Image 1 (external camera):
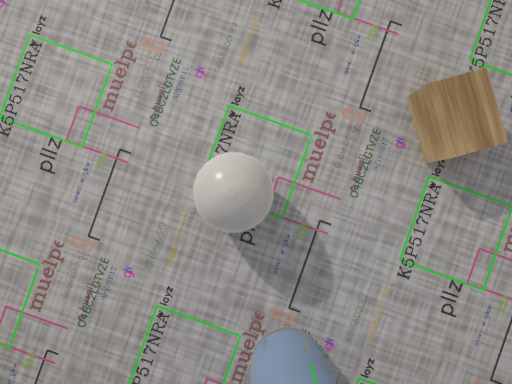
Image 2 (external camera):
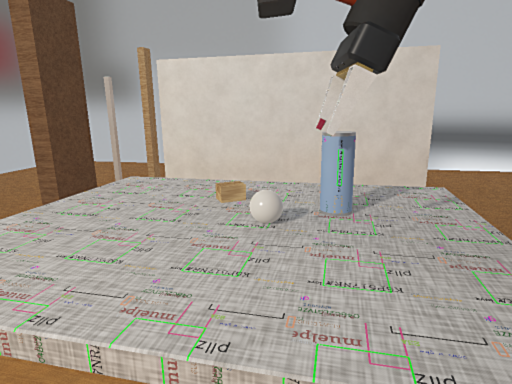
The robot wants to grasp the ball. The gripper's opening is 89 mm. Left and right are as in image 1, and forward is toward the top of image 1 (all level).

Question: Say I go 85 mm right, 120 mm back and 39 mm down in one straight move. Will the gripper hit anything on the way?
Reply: Yes.
